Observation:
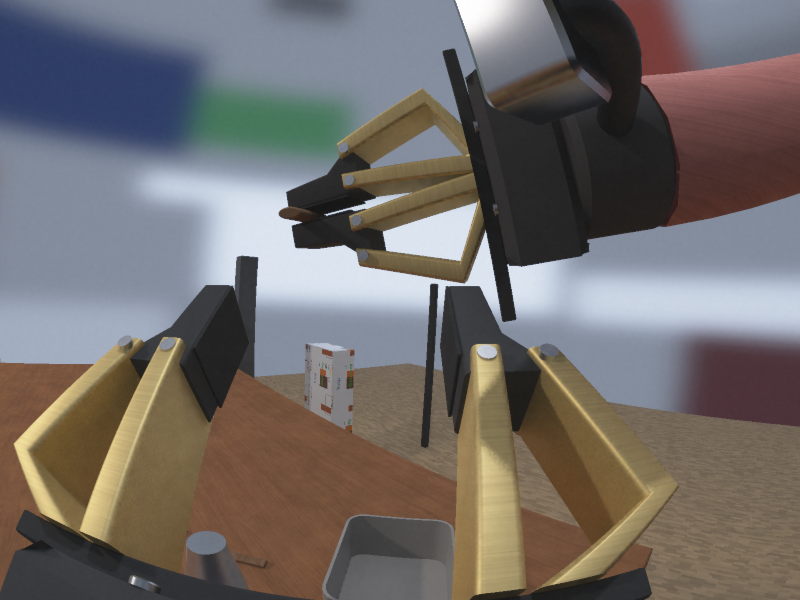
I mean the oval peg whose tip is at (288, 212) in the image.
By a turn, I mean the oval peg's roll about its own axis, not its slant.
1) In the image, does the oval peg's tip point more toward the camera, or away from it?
toward
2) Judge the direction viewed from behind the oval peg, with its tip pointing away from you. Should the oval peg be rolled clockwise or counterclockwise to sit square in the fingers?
clockwise
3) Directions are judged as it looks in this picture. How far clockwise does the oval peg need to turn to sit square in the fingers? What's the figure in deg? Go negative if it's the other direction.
-13
